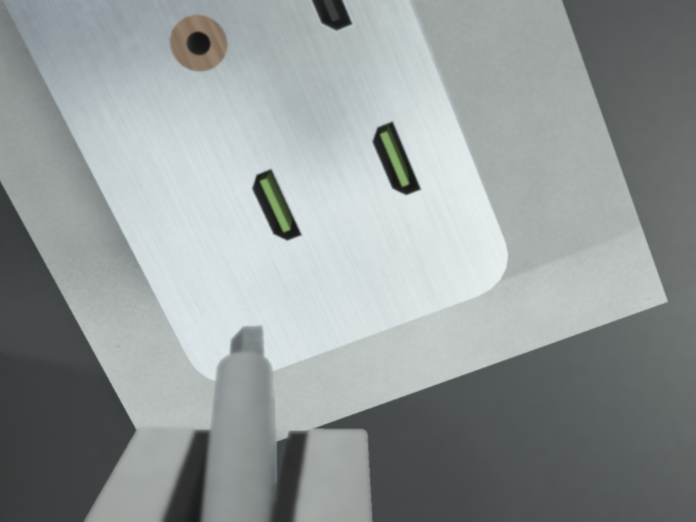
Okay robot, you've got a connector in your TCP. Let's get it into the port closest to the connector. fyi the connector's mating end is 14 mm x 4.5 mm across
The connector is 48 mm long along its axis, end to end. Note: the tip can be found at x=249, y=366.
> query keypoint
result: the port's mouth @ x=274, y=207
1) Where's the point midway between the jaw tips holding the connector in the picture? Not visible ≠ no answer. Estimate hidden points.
x=253, y=472
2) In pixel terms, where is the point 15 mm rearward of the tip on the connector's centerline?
x=245, y=436
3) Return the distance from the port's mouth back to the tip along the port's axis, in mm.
55.9
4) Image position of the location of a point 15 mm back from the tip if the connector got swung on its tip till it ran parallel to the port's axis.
x=235, y=423
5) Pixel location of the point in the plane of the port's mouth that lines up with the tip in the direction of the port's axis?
x=282, y=224
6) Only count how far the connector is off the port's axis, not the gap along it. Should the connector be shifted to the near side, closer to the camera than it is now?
Yes
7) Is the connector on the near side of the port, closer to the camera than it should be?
No
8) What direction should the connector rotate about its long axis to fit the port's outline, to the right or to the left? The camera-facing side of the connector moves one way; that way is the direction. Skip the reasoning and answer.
Left
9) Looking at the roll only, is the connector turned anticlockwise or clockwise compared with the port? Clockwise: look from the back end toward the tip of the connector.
Clockwise
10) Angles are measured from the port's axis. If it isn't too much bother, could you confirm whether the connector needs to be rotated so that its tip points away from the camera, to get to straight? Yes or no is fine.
Yes
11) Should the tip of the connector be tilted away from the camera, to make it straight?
Yes
